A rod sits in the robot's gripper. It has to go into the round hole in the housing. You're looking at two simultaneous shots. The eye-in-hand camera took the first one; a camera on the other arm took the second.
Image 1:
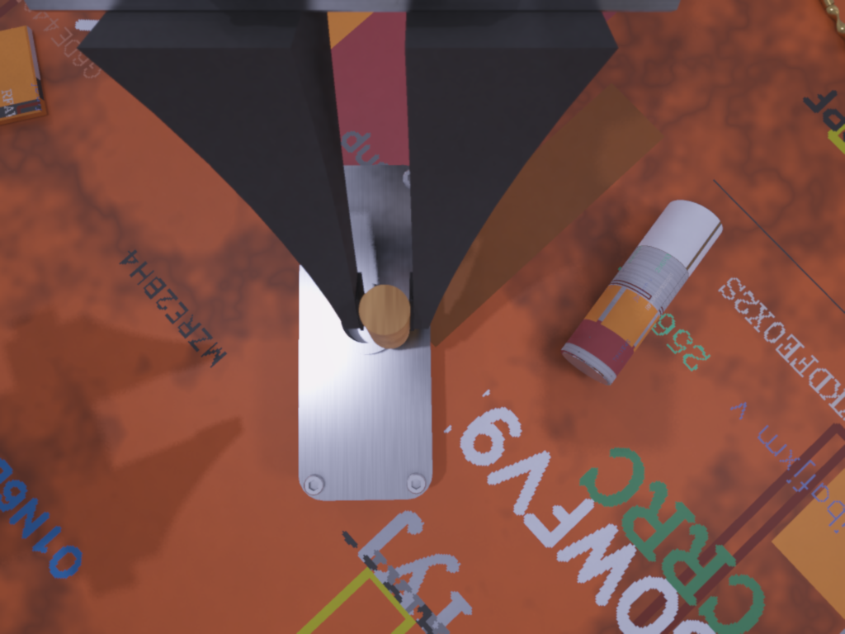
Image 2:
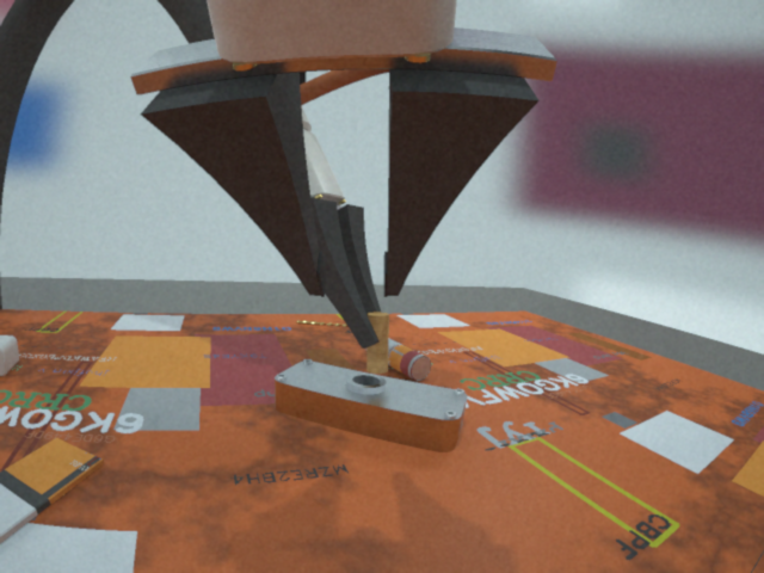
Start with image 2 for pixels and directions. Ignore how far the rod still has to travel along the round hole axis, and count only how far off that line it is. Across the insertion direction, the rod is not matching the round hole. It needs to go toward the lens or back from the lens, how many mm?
Toward the lens, 6.7 mm.
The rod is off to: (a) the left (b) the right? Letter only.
b
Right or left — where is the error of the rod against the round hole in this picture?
Right
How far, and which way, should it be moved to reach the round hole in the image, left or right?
6.4 mm left
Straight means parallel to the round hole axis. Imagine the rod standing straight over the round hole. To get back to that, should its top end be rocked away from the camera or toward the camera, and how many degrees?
Toward the camera, 3 degrees.
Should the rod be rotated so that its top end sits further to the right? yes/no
yes
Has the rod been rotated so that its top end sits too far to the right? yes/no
no
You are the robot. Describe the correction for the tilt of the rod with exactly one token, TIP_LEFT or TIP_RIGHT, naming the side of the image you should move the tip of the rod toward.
TIP_LEFT
